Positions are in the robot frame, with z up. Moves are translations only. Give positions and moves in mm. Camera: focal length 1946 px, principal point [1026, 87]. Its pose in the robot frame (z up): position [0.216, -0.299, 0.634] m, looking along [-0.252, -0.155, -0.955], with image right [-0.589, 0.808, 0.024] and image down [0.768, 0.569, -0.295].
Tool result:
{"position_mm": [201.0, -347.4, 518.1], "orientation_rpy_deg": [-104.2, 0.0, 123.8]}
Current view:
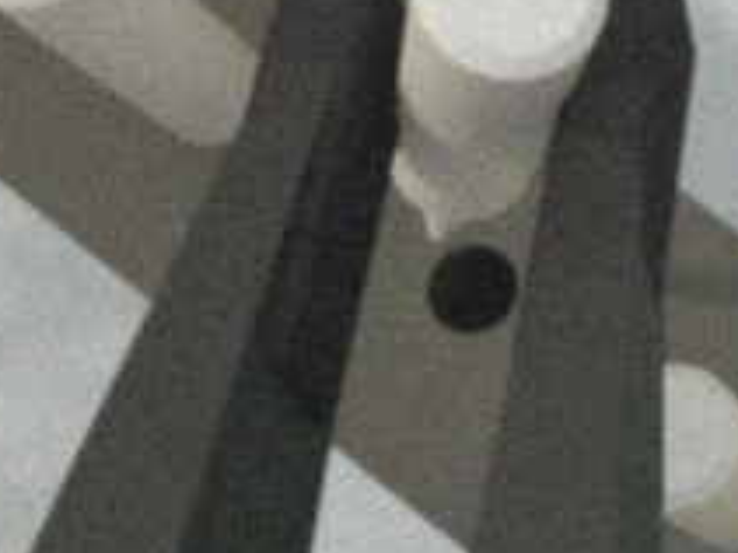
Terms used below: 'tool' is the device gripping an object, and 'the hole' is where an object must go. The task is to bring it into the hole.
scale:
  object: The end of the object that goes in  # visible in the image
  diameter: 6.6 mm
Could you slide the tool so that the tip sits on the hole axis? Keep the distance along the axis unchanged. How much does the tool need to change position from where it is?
[1.7, 1.2, 0.0]
